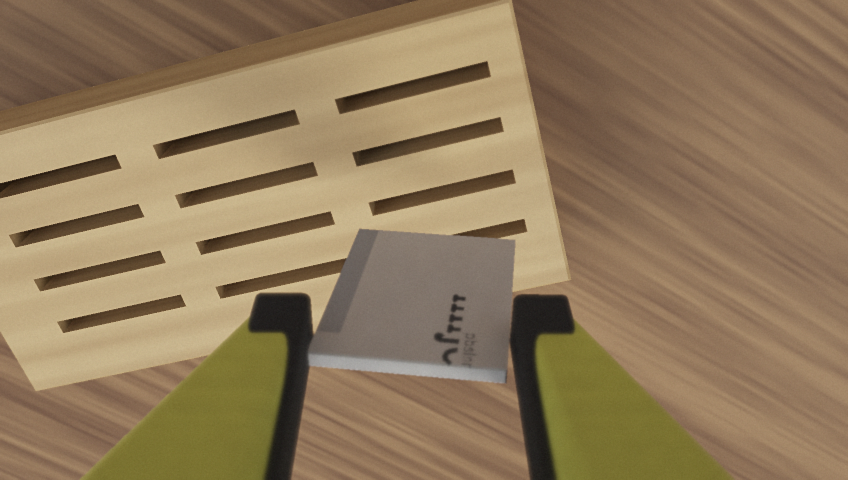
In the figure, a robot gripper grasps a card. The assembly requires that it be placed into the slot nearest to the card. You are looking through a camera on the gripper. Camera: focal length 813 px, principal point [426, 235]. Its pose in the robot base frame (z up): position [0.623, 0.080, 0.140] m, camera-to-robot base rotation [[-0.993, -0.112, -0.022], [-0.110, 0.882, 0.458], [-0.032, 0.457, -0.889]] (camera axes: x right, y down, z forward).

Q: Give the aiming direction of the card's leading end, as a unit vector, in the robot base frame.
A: [-0.09, -0.03, -1.00]
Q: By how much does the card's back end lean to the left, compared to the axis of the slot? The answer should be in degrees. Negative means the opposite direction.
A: 5
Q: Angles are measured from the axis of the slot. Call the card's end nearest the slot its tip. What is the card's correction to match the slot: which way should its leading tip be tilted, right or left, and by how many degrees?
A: Left, 5 degrees
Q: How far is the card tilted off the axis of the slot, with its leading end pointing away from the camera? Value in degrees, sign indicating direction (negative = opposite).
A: -2
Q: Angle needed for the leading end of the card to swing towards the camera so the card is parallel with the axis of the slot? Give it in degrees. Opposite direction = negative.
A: -2
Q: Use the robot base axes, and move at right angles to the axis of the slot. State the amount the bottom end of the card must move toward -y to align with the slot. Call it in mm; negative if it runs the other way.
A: 2.5
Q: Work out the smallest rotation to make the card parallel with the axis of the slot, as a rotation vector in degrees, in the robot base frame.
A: [2, -5, 0]
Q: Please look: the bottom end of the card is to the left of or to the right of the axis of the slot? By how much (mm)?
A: 0.4 mm left
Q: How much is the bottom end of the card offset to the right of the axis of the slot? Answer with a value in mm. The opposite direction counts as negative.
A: -0.4
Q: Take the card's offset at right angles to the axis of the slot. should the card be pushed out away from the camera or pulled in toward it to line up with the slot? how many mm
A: pulled in toward the camera, 2.5 mm
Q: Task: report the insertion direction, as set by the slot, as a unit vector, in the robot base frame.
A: [0.00, 0.00, -1.00]
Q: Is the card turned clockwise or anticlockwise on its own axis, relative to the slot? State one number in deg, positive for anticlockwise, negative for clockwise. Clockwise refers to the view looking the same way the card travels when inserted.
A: -16
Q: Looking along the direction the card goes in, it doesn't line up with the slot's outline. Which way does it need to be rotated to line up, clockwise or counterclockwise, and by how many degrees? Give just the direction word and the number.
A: counterclockwise 16
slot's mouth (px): [441, 193]
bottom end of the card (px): [436, 239]
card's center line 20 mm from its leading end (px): [419, 312]
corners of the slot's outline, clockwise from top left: [368, 202], [512, 169], [516, 183], [372, 215]
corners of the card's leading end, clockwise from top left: [359, 227], [515, 239], [514, 251], [359, 239]
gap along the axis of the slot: 11.8 mm
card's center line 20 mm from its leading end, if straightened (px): [433, 309]
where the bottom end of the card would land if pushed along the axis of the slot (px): [438, 206]
